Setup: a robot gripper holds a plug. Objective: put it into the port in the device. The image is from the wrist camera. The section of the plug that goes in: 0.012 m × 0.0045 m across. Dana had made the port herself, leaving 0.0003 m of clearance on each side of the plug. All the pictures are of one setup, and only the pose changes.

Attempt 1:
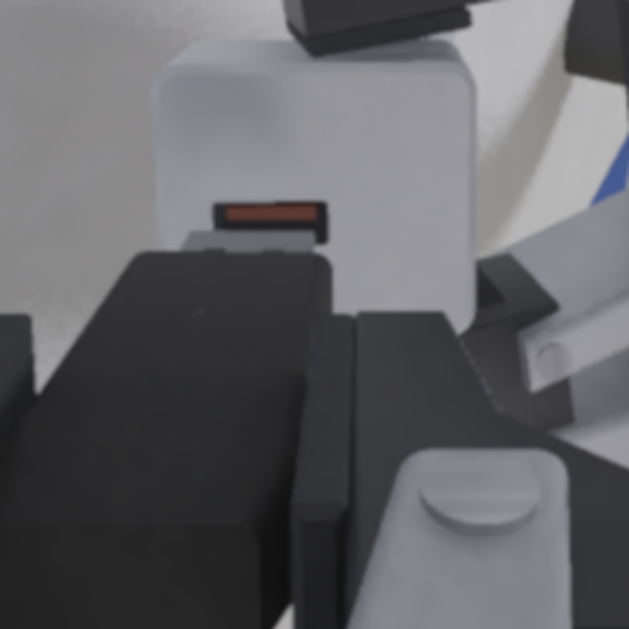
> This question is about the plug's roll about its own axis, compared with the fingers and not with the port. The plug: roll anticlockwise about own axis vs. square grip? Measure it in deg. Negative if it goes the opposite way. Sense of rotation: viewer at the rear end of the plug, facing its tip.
0
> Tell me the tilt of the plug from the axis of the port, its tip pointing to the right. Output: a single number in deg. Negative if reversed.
1
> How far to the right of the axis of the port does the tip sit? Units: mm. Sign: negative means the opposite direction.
-1
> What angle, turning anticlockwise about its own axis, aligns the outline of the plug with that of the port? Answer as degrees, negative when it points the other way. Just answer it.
1
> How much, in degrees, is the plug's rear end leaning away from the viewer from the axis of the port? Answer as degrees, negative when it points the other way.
0
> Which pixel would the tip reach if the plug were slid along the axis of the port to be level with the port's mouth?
(265, 211)
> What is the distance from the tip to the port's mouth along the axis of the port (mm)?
12 mm

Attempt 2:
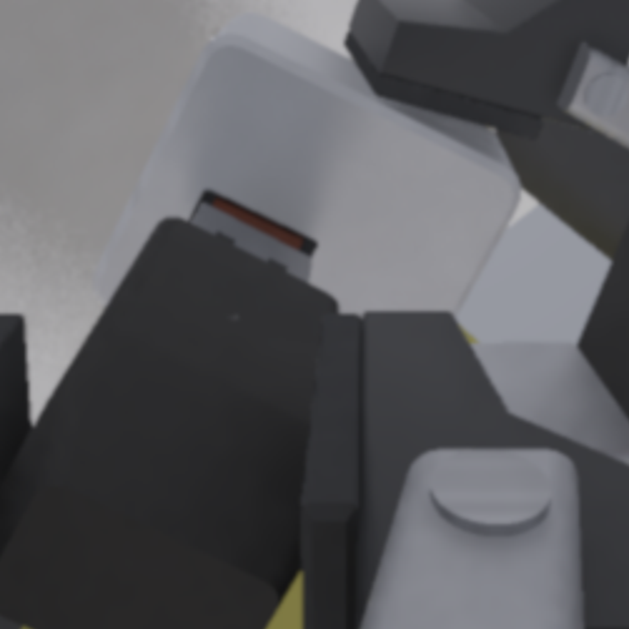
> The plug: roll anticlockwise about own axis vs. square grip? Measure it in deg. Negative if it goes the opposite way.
-29
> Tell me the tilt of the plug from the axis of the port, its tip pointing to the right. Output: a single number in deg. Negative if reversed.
0
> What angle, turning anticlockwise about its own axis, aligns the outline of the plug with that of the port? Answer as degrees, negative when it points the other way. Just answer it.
2
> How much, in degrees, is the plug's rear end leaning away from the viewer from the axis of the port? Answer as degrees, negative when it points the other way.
0
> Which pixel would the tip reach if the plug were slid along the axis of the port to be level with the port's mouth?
(251, 238)
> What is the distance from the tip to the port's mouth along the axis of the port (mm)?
3 mm

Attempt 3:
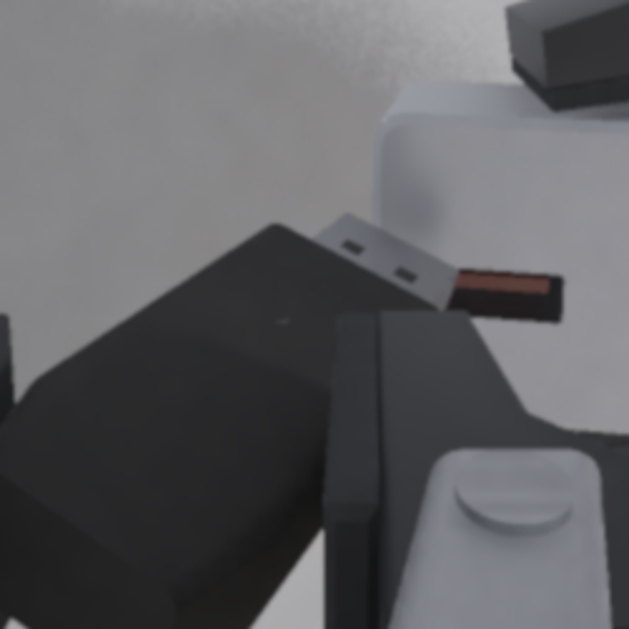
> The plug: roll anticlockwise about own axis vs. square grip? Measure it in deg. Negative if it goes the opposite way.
-19
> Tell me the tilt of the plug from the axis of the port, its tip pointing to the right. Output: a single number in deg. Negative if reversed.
14
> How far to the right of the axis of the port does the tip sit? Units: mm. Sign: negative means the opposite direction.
-10
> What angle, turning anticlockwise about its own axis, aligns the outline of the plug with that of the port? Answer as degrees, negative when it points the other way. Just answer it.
19
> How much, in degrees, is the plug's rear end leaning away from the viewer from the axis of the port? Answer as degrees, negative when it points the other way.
3
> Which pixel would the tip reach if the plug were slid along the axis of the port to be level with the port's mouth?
(401, 244)
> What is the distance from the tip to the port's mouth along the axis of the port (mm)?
4 mm

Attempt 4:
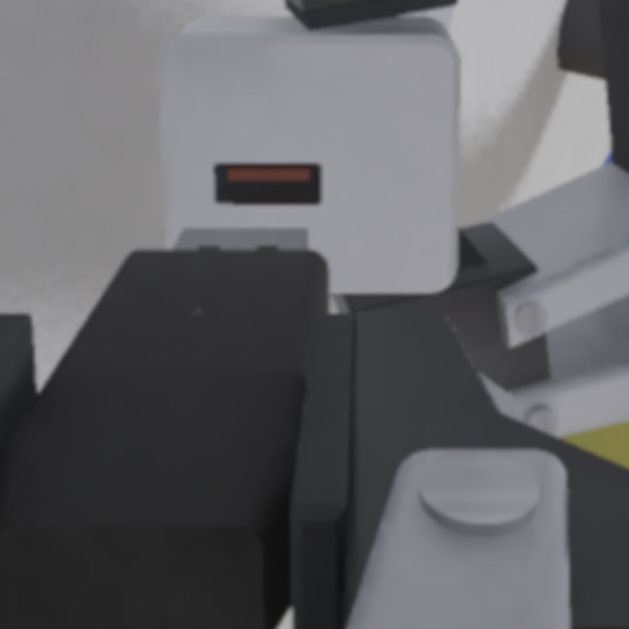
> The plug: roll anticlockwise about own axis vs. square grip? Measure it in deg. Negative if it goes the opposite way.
0
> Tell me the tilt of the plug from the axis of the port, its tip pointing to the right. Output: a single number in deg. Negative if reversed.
0
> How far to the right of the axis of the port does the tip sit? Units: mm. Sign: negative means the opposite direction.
0
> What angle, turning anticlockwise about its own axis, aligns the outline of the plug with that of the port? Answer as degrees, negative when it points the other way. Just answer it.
0
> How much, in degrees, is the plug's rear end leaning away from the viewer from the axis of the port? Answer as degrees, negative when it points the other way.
0
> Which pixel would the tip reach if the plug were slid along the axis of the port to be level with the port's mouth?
(268, 184)
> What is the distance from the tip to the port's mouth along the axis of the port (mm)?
20 mm
